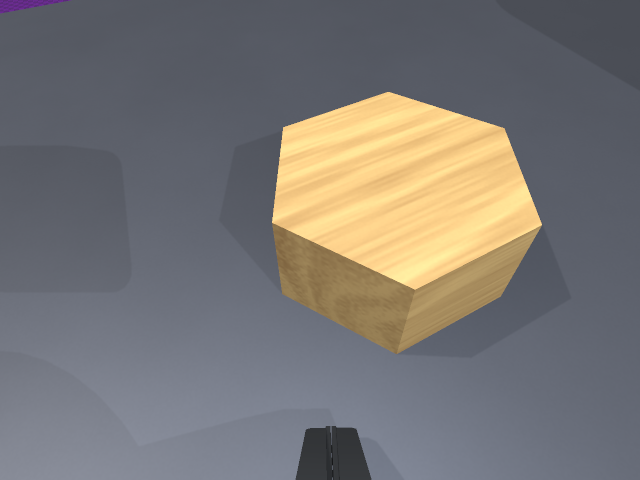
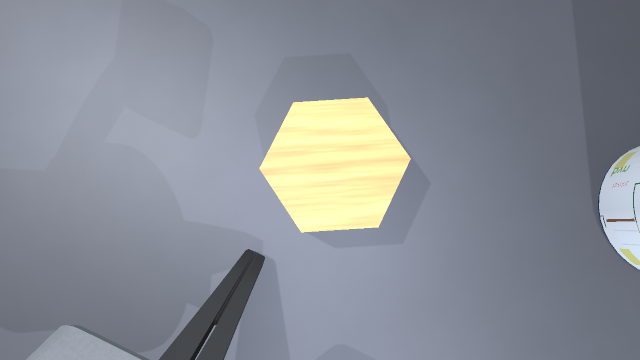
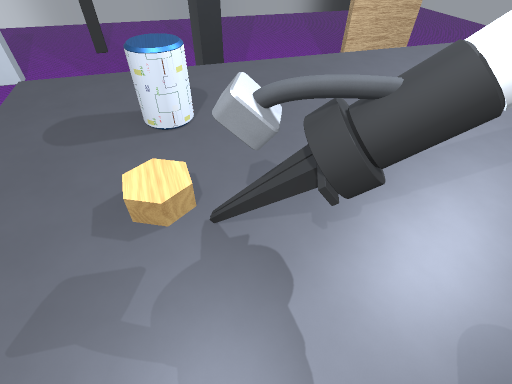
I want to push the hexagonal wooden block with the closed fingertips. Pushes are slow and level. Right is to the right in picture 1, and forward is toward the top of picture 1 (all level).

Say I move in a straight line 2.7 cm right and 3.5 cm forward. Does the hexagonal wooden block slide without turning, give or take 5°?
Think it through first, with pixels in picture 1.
The push goes from (331, 437) to (427, 303).
In picture 1, it goes mostly up.
The center of mass is at (392, 212). Projected to the push's height, it's at (387, 236).
The push's line passes right of the center of mass.
Pushing up, right of the center of mass, turns it counterclockwise.
Answer: No
